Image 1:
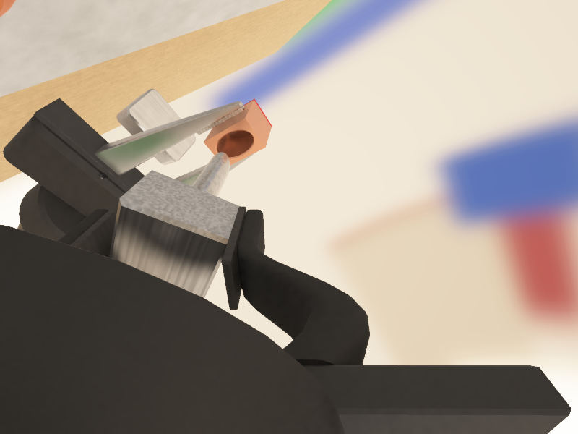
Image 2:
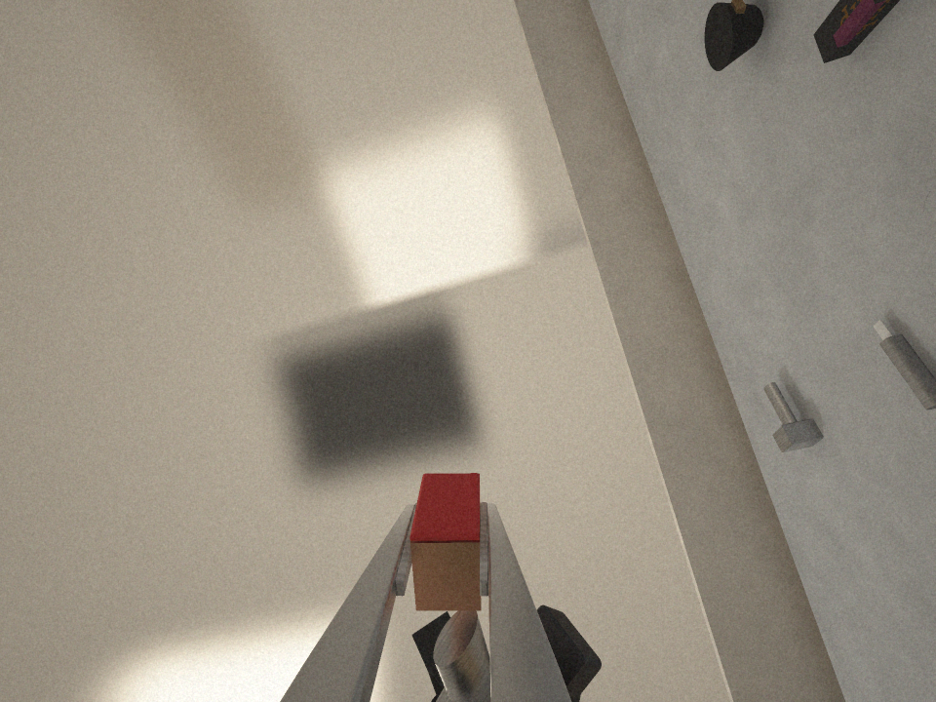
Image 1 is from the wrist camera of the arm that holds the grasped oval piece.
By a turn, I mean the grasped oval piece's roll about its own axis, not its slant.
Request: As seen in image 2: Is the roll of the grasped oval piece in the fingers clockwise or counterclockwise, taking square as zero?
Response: Counterclockwise

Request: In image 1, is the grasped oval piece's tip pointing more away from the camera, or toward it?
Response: Away

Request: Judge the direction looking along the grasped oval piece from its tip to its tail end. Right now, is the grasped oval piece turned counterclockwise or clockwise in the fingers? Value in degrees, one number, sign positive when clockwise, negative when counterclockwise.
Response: -26
